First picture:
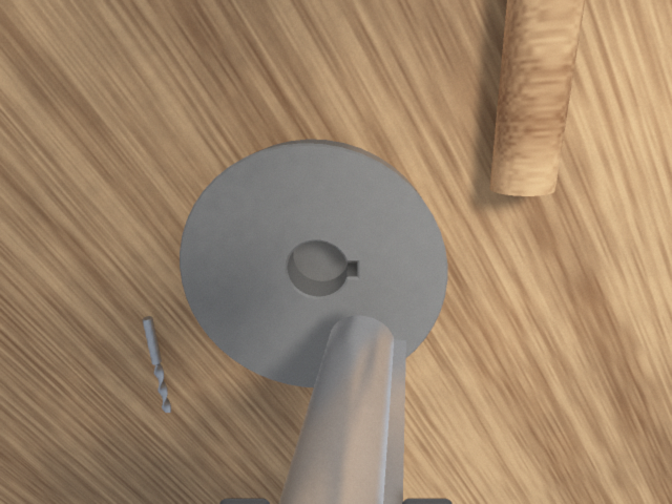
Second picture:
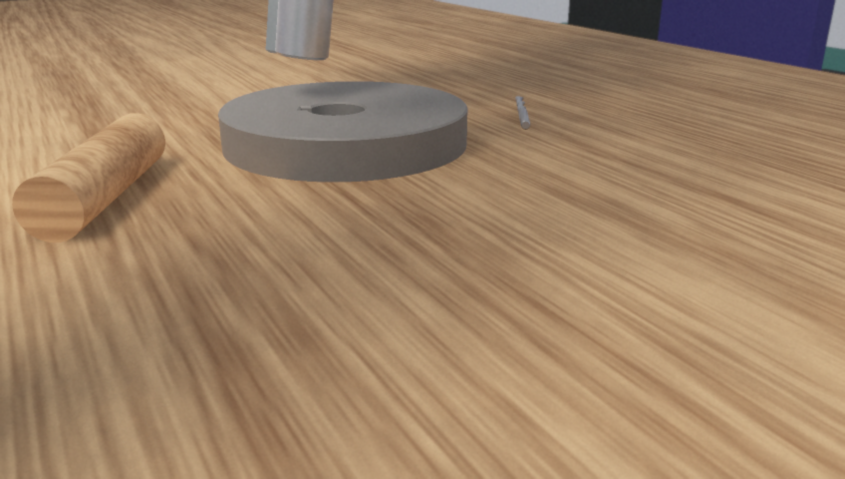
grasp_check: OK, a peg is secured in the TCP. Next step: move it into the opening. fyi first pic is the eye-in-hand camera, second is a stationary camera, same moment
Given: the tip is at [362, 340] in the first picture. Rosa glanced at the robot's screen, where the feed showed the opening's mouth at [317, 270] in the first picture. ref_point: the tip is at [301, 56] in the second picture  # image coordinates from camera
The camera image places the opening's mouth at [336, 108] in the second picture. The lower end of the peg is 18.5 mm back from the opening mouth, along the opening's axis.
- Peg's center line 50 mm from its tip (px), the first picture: [337, 474]
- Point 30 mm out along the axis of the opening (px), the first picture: [307, 309]
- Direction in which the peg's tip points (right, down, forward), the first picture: [0.18, -0.45, 0.88]
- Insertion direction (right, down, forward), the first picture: [0.06, -0.37, 0.93]
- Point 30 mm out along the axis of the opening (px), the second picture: [333, 36]
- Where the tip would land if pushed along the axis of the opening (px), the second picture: [304, 98]
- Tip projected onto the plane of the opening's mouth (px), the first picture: [361, 313]
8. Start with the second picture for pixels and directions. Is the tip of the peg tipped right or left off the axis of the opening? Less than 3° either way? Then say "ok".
Left
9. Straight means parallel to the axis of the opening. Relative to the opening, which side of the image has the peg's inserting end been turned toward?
Left
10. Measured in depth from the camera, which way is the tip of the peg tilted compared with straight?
Toward the camera
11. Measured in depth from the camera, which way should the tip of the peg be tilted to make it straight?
Away from the camera
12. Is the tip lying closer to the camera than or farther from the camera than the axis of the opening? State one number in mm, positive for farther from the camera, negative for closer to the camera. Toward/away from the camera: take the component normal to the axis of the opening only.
21.9
